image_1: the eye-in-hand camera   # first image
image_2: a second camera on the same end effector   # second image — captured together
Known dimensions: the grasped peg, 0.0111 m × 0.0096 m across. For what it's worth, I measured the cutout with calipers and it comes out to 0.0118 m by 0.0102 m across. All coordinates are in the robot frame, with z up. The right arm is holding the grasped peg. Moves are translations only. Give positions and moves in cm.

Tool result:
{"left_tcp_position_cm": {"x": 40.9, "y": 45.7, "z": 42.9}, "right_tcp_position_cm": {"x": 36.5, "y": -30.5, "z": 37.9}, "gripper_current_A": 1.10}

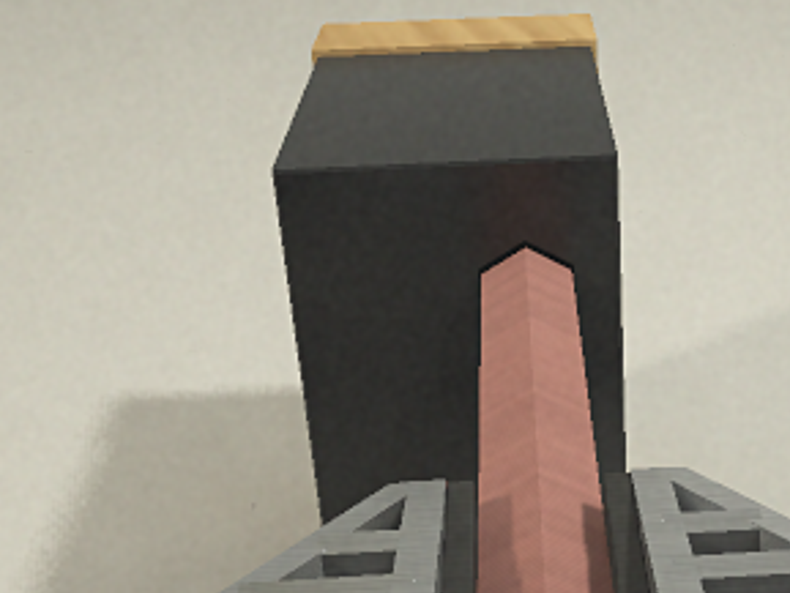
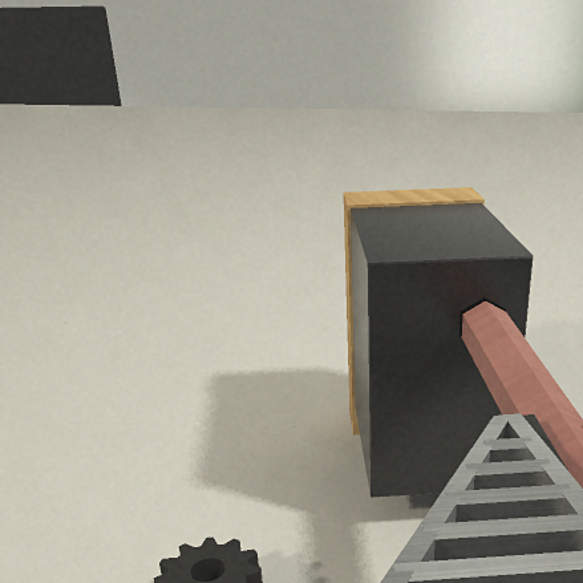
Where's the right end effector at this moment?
{"x": 36.5, "y": -30.5, "z": 37.9}
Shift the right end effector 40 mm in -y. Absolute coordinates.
{"x": 36.5, "y": -34.5, "z": 37.9}
